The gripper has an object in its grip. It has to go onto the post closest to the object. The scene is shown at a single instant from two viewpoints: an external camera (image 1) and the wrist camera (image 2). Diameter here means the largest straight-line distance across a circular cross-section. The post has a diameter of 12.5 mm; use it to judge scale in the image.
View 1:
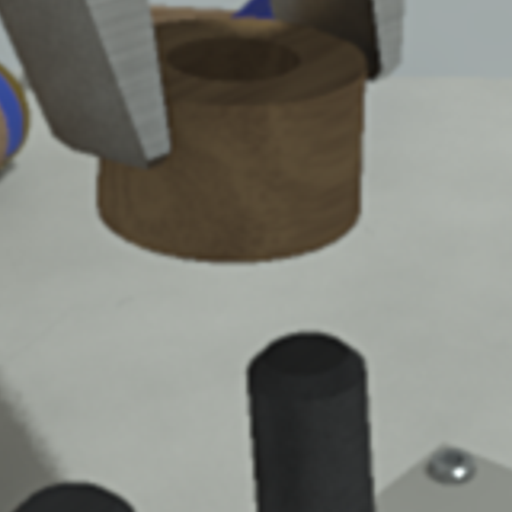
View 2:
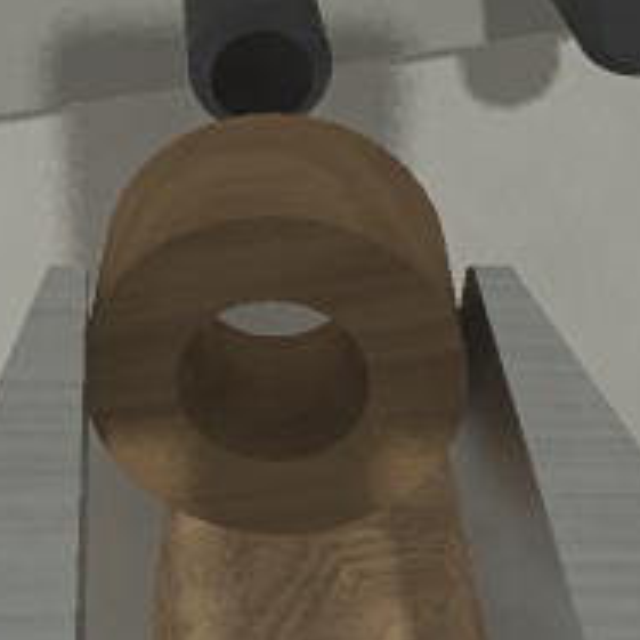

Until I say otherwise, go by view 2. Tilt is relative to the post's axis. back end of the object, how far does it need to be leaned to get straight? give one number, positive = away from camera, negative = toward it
+3°
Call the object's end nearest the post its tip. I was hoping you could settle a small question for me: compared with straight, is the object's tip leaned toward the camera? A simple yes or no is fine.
No
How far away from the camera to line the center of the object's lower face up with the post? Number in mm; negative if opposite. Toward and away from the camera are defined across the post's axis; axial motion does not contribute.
-10.6
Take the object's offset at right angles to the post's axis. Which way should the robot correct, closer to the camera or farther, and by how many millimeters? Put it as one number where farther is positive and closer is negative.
-10.6 mm
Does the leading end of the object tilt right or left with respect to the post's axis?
Right
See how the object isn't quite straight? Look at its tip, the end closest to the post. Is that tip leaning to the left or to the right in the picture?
Right
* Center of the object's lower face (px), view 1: x=229, y=207
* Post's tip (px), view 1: x=305, y=352
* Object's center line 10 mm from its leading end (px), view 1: x=231, y=117
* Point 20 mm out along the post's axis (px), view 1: x=292, y=171
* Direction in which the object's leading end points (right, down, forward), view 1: [-0.03, 0.98, 0.18]
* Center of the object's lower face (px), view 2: x=273, y=264
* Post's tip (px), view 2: x=262, y=77
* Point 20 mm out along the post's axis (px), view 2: x=283, y=198
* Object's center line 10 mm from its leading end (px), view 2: x=273, y=333
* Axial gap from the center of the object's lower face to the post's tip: 12.7 mm
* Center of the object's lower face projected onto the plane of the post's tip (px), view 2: x=261, y=185
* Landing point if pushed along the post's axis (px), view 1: x=237, y=318
